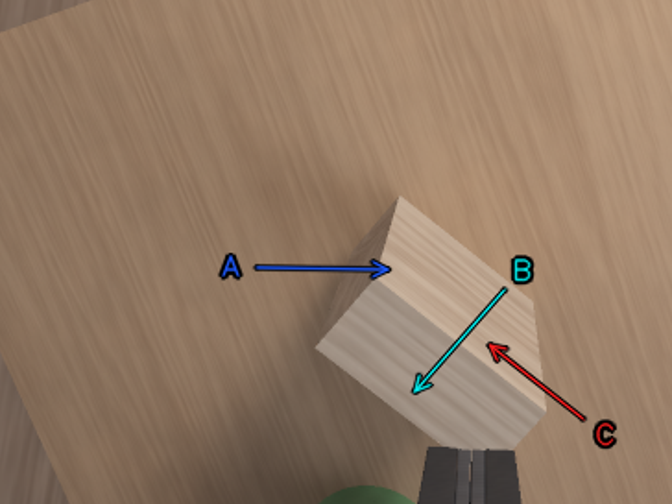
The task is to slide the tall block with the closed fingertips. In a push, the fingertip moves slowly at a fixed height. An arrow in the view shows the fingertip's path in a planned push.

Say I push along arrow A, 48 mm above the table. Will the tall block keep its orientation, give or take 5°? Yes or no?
No
